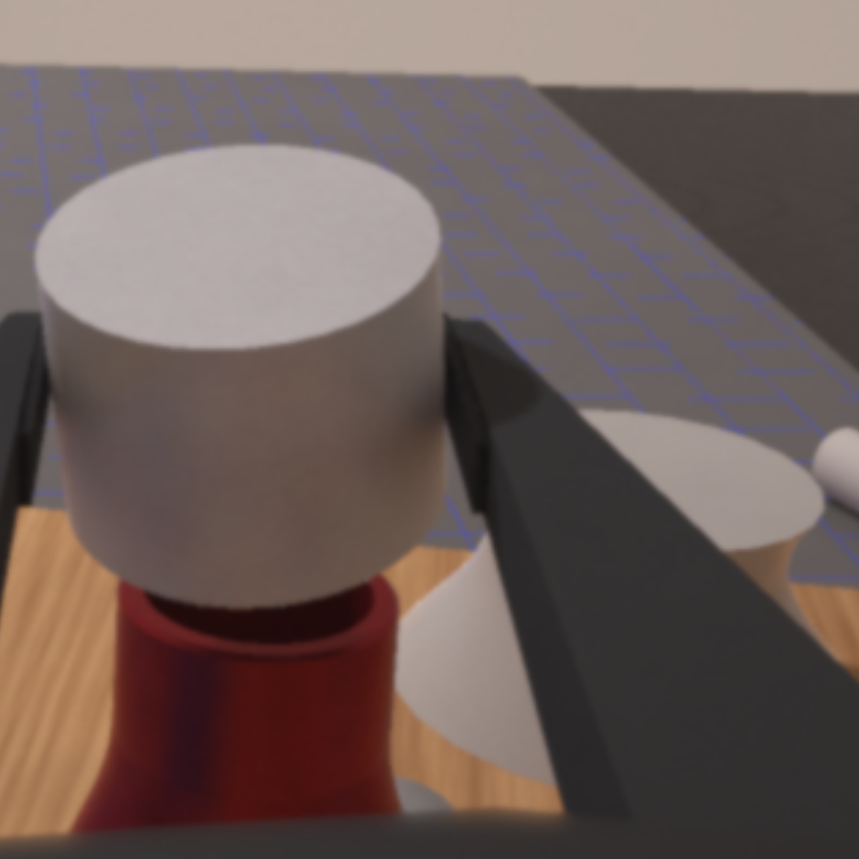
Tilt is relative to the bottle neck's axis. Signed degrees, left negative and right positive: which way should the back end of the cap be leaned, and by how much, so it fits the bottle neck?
+6°
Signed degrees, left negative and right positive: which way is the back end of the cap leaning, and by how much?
-6°
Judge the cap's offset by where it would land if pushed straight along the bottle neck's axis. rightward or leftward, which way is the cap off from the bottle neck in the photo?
leftward
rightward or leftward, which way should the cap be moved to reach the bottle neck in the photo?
rightward
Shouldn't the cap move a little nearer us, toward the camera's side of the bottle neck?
No
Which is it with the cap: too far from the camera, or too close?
Too close to the camera, 7.1 mm.
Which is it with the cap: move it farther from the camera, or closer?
Move it farther from the camera, 7.1 mm.
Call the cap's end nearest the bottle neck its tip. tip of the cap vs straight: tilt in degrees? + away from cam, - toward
+13°
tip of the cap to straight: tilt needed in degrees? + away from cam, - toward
-13°
